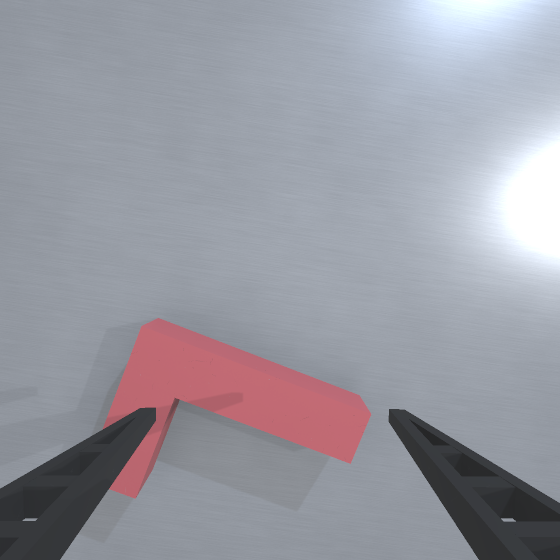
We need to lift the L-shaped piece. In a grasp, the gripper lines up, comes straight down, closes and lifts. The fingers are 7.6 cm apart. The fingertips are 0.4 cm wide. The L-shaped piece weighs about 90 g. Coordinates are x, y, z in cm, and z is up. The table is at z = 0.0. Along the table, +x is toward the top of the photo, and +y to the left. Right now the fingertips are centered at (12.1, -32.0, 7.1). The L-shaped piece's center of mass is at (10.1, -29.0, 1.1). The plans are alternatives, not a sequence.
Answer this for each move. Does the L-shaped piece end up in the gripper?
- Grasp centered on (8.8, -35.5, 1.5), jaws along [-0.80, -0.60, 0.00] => No.
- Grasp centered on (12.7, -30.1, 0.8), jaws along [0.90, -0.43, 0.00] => Yes.
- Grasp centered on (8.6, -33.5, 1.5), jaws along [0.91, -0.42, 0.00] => Yes.
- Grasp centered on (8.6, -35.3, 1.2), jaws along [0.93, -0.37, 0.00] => Yes.
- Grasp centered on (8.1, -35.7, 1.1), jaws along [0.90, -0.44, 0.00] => Yes.
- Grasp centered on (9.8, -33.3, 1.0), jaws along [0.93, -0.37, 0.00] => Yes.
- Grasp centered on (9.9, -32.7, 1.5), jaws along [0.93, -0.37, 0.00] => Yes.
